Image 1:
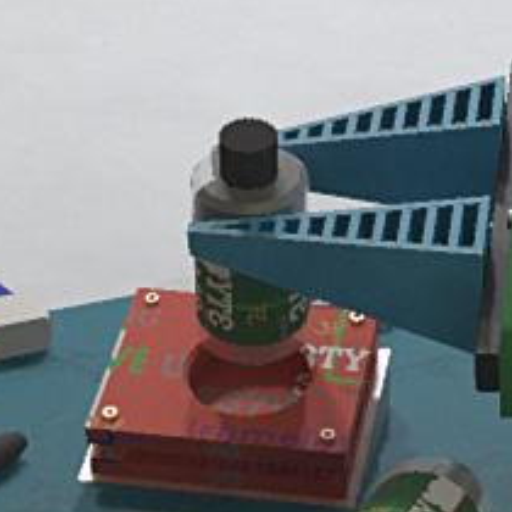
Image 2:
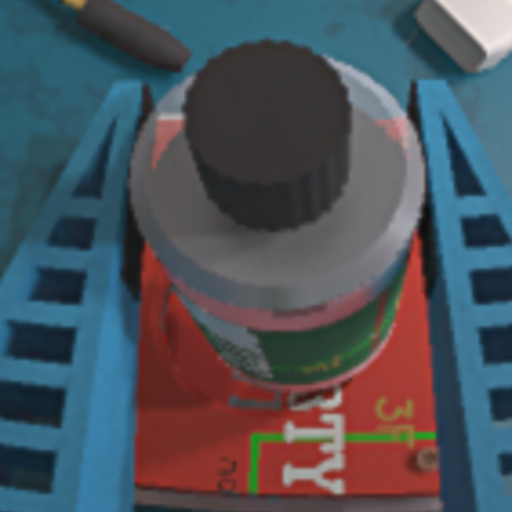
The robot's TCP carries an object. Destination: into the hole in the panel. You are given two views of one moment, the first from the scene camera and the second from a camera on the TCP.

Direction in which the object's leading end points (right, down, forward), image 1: [0.00, 0.78, 0.62]
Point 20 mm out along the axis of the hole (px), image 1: [246, 313]
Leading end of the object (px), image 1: [253, 332]

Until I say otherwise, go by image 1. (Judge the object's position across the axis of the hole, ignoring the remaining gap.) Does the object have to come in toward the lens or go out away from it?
in

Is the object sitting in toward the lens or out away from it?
out

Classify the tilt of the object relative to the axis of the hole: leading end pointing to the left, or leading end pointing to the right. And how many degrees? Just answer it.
Left, 1 degree

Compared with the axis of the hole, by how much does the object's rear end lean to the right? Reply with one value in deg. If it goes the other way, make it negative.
1
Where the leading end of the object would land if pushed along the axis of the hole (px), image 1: [254, 356]
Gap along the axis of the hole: 8.6 mm
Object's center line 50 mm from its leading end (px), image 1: [249, 185]
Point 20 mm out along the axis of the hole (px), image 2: [254, 277]
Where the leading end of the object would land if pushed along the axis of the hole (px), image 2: [298, 316]
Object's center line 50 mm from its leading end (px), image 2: [277, 179]
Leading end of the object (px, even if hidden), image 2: [297, 302]
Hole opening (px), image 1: [249, 370]

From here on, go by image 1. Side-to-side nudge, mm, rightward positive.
-1.6 mm

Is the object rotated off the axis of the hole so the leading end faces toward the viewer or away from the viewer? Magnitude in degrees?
Away, 1 degree
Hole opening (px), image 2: [262, 313]

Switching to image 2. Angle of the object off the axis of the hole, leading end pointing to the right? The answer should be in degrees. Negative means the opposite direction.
1
